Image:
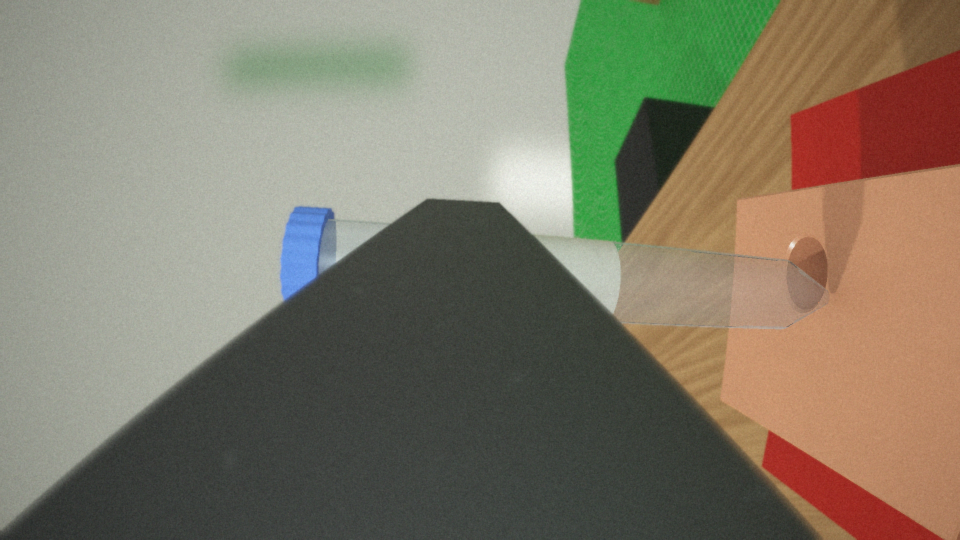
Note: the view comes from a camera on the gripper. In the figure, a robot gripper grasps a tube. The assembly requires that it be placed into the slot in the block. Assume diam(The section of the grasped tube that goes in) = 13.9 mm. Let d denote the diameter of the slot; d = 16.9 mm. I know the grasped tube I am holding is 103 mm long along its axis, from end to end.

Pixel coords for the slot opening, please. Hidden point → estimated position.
[803, 272]
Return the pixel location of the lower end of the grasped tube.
[824, 297]
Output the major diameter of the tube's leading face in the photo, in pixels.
17
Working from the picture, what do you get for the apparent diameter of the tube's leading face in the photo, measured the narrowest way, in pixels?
11
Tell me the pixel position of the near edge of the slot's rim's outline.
[825, 273]
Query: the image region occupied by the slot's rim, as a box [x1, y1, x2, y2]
[784, 236, 825, 309]
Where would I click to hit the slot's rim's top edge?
[805, 236]
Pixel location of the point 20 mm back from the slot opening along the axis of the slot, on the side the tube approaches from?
[732, 268]
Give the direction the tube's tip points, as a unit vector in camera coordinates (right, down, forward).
[0.99, 0.07, 0.11]
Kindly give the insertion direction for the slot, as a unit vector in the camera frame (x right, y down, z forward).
[1.00, 0.05, 0.03]
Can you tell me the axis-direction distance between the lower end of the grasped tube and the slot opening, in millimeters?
2.1
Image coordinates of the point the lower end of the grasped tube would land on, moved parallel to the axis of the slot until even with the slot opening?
[831, 297]
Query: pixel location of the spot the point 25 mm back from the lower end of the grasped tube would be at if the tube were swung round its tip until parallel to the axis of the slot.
[726, 292]
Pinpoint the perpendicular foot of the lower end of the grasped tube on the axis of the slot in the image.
[796, 272]
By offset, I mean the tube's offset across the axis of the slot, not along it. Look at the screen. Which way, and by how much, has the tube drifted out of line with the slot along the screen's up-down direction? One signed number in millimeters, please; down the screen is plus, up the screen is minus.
+5.1 mm
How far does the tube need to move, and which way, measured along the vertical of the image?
5.1 mm toward the top
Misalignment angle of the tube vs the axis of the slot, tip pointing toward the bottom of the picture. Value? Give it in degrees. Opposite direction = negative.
1
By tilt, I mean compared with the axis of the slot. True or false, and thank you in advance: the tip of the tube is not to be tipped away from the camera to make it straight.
True
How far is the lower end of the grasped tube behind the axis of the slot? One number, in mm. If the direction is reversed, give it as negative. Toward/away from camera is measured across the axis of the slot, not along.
-11.1
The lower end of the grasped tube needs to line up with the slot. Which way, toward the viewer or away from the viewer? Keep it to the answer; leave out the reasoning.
away
